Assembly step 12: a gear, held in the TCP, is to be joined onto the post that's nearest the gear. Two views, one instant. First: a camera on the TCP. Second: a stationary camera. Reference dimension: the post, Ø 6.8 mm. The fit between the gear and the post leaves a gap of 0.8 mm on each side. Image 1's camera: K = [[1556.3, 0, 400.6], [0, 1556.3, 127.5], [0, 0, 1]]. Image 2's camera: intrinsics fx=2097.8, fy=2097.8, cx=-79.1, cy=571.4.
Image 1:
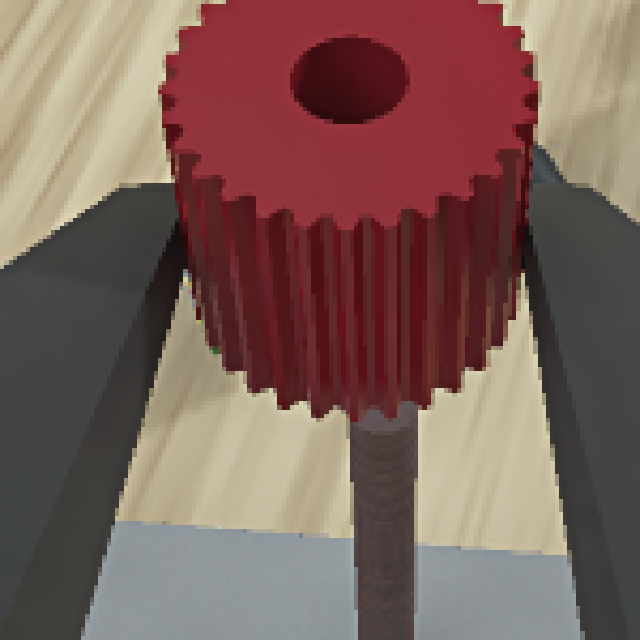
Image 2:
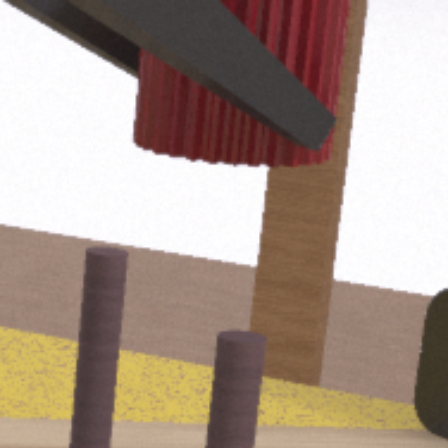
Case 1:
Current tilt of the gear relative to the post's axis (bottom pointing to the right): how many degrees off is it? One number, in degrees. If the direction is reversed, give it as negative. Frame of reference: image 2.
0
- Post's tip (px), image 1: (382, 402)
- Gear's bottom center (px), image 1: (357, 279)
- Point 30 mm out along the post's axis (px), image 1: (379, 208)
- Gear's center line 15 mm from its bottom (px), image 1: (352, 161)
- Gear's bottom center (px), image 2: (230, 149)
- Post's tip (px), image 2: (242, 336)
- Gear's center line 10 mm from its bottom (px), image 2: (239, 73)
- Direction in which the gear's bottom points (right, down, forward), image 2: [-0.06, 0.93, 0.36]
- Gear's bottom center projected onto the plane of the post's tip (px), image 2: (211, 334)
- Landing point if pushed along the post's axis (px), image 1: (362, 438)
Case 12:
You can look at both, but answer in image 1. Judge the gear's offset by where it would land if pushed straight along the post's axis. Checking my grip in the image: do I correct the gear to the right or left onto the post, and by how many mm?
Right, 2.0 mm
